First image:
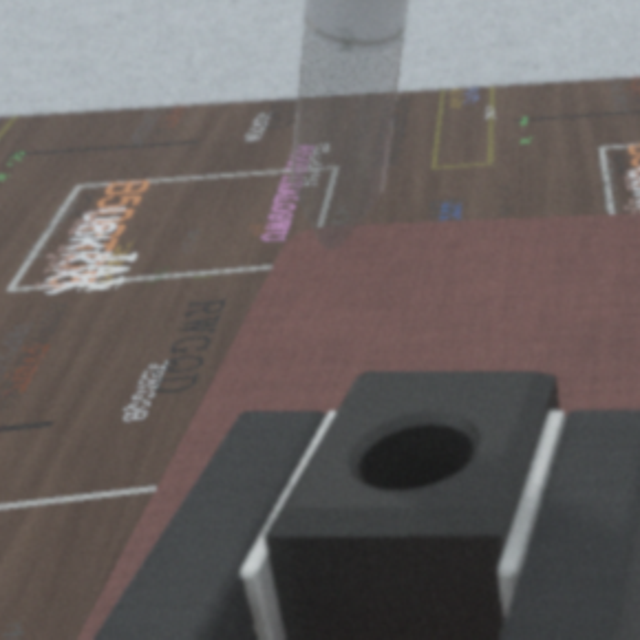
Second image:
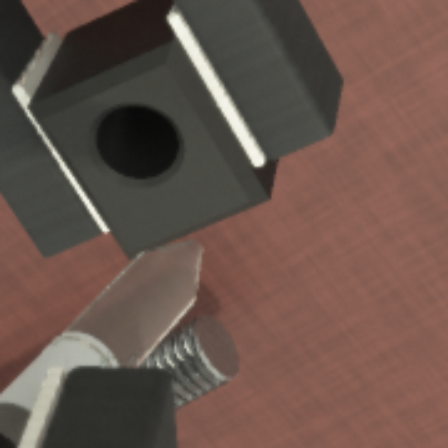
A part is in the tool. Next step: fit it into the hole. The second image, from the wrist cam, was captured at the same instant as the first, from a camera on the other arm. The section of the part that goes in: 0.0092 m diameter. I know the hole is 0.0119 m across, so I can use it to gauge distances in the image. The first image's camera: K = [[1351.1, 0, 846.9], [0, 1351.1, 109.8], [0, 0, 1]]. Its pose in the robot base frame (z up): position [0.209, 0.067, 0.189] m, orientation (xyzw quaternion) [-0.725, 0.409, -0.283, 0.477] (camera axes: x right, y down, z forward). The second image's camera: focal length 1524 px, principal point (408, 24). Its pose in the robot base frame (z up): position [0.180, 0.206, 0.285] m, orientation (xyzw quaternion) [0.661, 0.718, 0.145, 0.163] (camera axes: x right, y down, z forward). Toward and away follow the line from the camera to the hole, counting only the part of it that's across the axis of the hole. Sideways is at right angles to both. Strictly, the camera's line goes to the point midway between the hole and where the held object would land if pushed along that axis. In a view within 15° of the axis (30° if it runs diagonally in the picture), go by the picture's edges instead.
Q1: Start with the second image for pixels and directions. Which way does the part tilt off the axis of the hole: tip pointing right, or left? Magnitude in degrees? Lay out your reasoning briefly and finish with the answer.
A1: Tip at (194, 247)
30 mm back along its center line: (72, 380)
If it were straight, that would be at (154, 393)
The difference has a component of 81.9 px left
At about 8.92 px/mm, that's 81.9 / 8.92 = 9.2 mm
Its back end leans asin(9.2 / 30) = 18° that way, so its tip points right
Answer: Right, 18 deg
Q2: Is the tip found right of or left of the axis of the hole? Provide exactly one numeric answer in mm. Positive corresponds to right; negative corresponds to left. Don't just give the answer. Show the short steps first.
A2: Tip at (194, 247), hole at (136, 146)
Gap along the axis ≈ 21.1 mm
Pushed straight in, it lands at (216, 167)
Its miss has a component of 83.3 px right
Scale that way ≈ 7.07 px/mm
Offset = 83.3 / 7.07 = 11.8 mm
Answer: +11.8
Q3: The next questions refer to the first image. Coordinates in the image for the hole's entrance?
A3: (415, 449)
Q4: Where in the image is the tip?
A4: (331, 242)
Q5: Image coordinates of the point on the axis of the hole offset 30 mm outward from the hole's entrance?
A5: (377, 201)
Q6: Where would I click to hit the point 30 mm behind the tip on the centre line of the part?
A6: (357, 3)
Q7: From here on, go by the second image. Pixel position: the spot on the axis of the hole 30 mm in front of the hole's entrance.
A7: (91, 263)
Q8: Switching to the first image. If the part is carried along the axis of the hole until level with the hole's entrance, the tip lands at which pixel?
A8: (359, 406)
